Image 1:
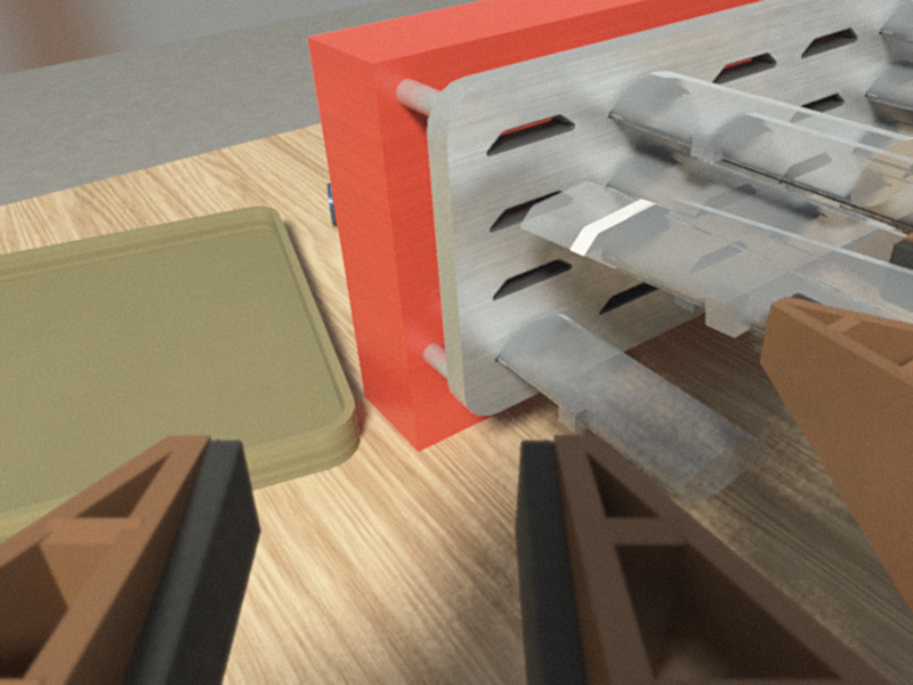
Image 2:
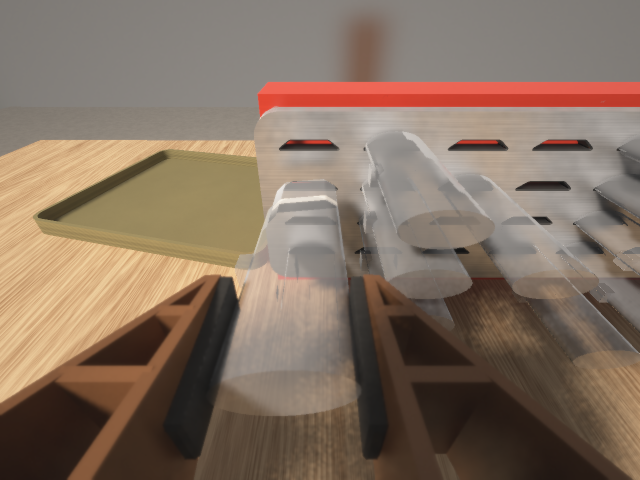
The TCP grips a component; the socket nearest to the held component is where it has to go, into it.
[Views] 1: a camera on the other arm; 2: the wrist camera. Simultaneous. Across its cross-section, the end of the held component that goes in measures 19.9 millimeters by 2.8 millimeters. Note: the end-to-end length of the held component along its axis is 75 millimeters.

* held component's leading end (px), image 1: (559, 200)
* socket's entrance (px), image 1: (532, 208)
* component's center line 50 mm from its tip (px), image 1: (793, 286)
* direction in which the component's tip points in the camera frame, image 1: [-0.55, -0.37, 0.75]
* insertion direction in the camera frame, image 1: [-0.55, -0.44, 0.71]
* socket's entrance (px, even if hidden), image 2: (309, 186)
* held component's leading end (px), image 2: (305, 184)
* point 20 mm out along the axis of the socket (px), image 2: (308, 213)
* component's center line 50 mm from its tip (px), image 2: (296, 274)
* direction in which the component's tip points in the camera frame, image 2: [0.00, -0.52, 0.86]
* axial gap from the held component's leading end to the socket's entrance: 9 mm
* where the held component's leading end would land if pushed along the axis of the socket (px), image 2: (306, 172)
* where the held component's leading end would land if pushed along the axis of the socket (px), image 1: (528, 185)
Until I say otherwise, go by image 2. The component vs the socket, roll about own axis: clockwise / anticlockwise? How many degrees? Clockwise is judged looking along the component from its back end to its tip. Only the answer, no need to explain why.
anticlockwise, 5°
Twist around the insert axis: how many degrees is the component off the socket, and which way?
5°, counterclockwise
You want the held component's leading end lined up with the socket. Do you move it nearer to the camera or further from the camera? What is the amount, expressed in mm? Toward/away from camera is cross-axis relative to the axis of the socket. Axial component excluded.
further, 5 mm
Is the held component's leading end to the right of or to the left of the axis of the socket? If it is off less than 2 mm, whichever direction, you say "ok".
ok
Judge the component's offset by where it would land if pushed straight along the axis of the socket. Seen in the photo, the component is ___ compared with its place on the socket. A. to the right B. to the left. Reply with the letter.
B
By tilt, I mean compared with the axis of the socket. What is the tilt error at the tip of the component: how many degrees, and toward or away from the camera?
5° away from the camera
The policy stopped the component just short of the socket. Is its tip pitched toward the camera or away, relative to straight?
Its tip is pitched away from the camera.
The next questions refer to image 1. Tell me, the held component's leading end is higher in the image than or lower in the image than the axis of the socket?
higher
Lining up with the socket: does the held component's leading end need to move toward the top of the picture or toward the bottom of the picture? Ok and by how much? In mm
down, 4 mm
